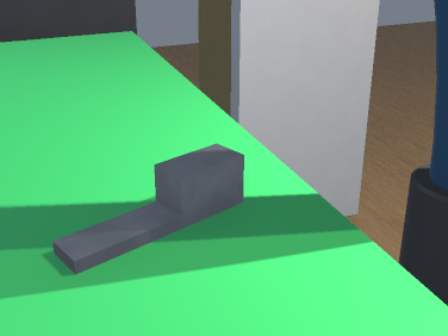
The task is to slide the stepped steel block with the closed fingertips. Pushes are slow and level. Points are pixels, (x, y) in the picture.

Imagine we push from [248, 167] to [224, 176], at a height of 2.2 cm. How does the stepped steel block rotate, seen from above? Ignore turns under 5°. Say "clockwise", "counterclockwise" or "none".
none

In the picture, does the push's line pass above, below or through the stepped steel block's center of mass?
Through it

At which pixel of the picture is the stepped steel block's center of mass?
[180, 196]

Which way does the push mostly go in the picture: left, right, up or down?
left
